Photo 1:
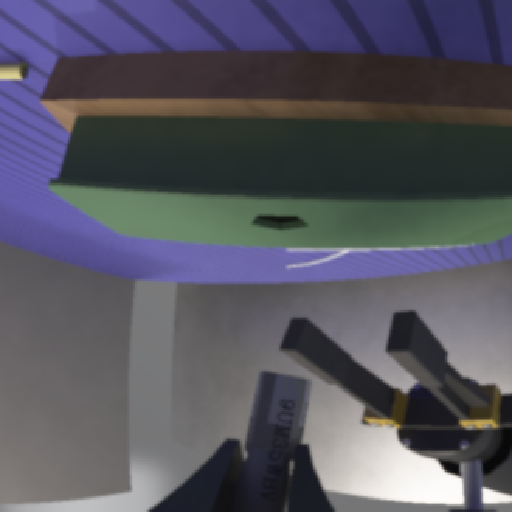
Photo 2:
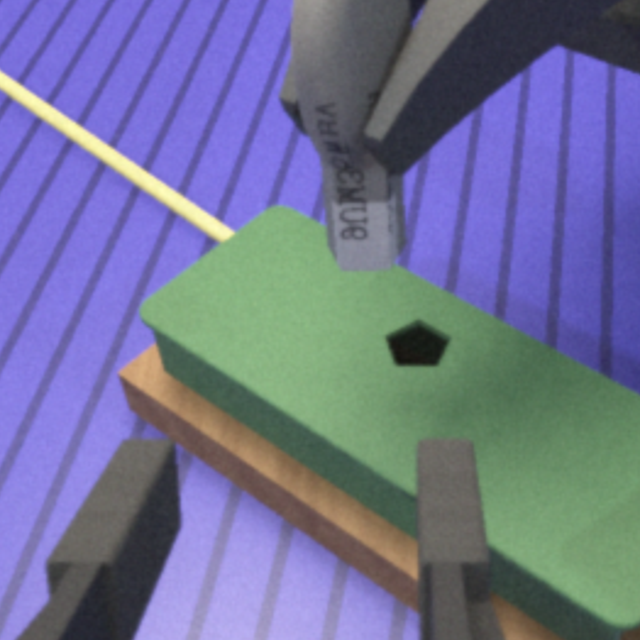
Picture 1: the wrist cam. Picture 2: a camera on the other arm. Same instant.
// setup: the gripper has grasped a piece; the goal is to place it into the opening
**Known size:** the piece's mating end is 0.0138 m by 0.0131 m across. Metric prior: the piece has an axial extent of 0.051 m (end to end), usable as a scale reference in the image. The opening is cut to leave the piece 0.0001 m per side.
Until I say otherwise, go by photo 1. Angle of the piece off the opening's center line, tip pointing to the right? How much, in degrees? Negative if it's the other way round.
9.6

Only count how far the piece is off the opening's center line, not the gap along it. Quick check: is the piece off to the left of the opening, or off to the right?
It's off to the right.

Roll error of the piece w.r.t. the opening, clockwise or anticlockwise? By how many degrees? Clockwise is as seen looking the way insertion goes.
anticlockwise, 3.0°

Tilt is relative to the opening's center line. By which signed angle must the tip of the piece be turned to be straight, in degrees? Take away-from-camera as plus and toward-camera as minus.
-9.5°

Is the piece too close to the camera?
No.
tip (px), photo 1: x=285, y=375
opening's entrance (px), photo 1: x=279, y=222
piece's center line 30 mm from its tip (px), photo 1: x=264, y=482
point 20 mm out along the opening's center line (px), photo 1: x=276, y=309
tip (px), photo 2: x=366, y=254
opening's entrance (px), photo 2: x=417, y=344
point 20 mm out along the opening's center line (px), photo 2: x=416, y=274
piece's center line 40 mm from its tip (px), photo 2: x=352, y=24
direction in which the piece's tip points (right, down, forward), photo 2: [0.03, 0.82, 0.58]
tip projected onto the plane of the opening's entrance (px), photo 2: x=375, y=391
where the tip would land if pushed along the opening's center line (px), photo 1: x=288, y=237
